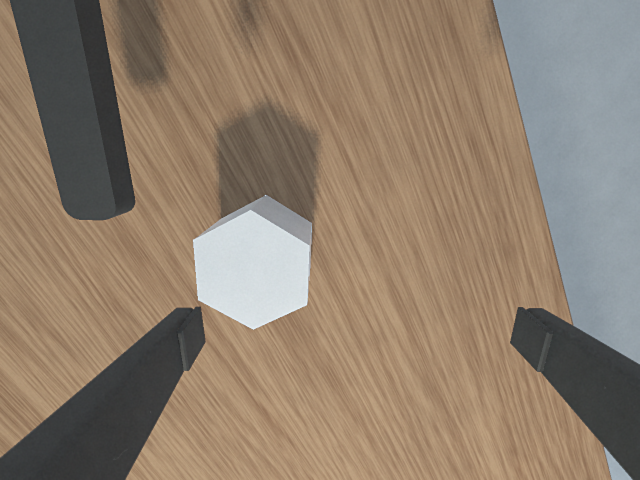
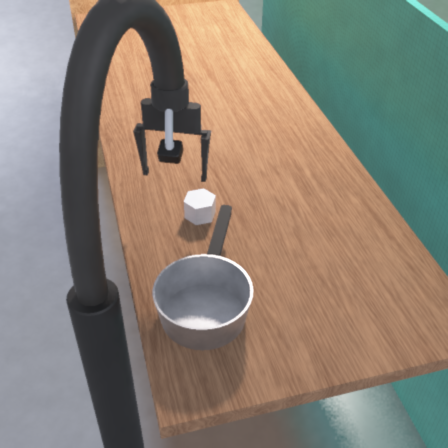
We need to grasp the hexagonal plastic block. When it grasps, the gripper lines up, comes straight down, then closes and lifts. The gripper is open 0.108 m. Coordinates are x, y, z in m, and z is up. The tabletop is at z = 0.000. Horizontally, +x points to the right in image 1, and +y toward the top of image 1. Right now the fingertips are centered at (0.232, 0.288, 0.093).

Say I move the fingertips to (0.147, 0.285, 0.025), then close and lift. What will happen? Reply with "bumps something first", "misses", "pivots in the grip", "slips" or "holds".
bumps something first
